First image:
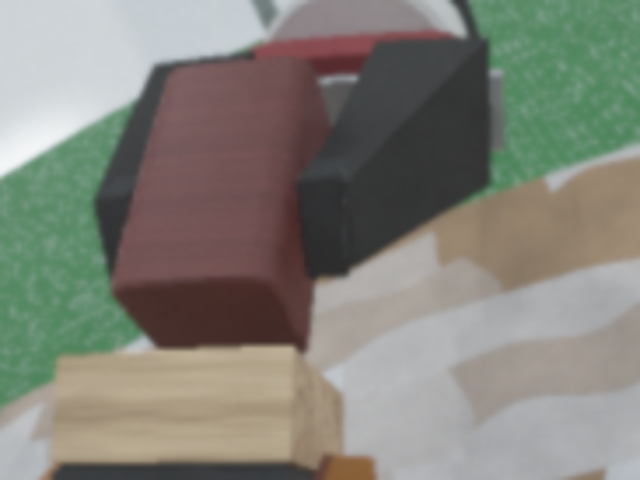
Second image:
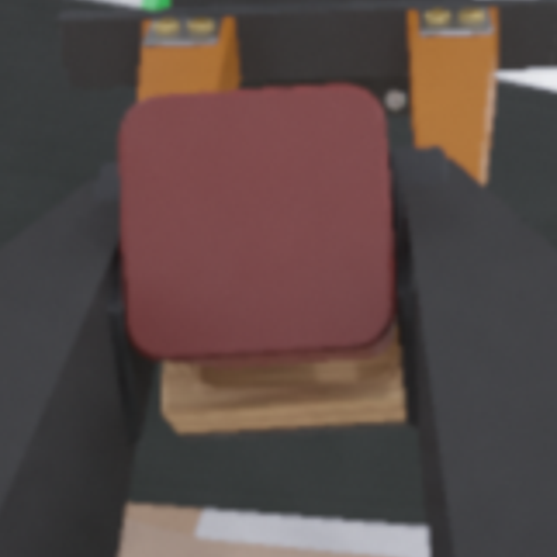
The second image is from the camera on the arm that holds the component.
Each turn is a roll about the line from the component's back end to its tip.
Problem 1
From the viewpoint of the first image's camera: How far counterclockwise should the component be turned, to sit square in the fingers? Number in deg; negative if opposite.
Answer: 0
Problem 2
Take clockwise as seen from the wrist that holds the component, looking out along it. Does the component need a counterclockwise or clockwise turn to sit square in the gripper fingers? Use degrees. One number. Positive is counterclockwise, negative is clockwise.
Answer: 0
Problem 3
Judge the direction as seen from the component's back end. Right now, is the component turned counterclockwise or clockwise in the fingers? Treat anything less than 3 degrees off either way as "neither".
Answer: neither
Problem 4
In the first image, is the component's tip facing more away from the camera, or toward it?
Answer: toward
